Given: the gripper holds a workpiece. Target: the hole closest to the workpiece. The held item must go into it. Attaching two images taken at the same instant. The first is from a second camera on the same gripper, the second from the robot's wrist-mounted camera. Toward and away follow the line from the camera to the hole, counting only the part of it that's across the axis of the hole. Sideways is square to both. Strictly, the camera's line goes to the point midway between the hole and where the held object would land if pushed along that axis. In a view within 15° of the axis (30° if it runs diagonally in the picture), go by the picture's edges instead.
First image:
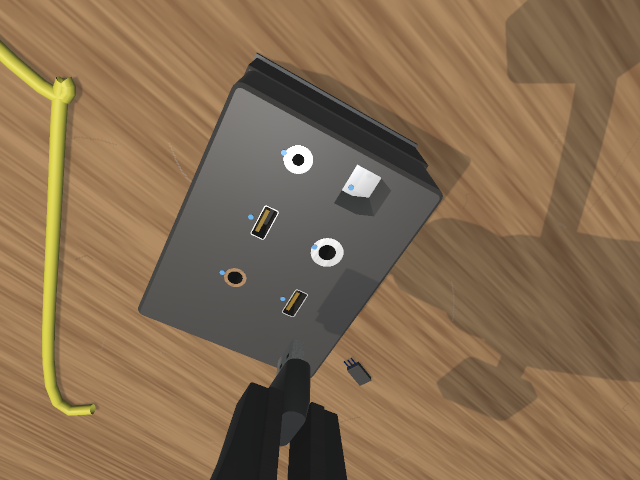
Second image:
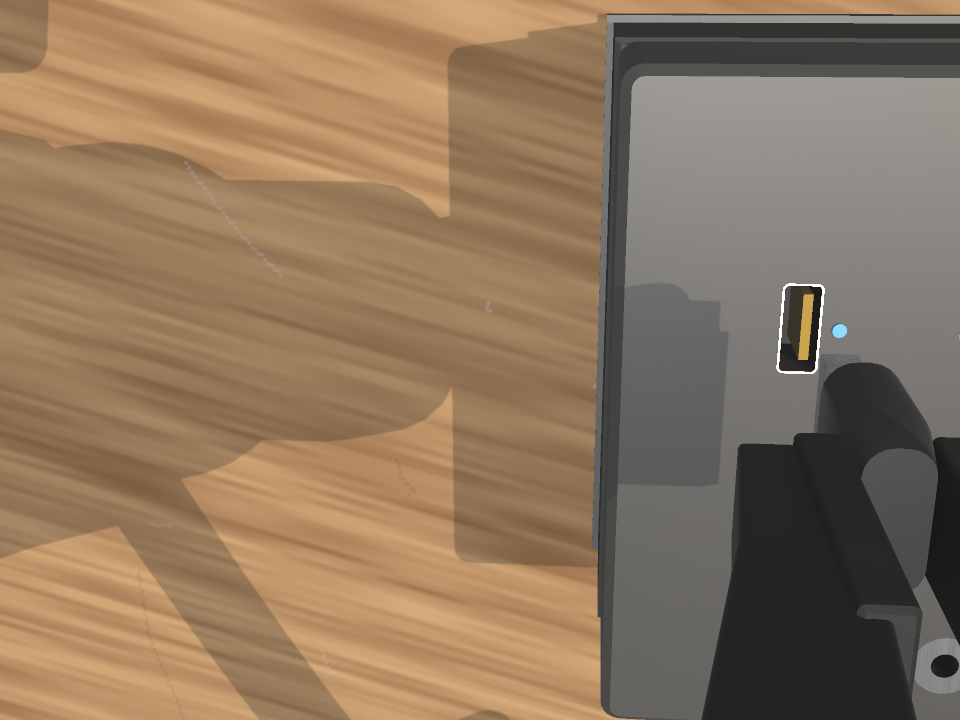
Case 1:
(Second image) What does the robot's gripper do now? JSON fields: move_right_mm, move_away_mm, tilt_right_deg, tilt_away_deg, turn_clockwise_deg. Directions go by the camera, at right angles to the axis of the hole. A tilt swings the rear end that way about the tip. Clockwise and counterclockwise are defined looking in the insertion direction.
{"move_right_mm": -0.1, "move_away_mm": 0.2, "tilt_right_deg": 0, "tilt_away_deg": 0, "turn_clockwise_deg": 0}
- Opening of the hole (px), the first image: [294, 303]
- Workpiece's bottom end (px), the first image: [291, 351]
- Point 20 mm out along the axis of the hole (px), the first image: [292, 336]
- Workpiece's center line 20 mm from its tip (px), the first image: [287, 397]
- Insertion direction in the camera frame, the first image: [0.00, -0.48, 0.88]
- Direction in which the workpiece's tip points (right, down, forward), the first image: [0.00, -0.48, 0.88]
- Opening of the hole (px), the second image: [800, 329]
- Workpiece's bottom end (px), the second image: [835, 401]
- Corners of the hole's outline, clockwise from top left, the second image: [785, 285], [822, 286], [814, 371], [778, 370]
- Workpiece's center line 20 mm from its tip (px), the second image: [869, 473]
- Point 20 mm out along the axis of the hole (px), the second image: [824, 380]
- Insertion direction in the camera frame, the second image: [0.09, -0.34, 0.94]
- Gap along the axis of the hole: 27.7 mm
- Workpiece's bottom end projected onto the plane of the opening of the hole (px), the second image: [800, 327]
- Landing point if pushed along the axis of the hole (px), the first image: [294, 304]
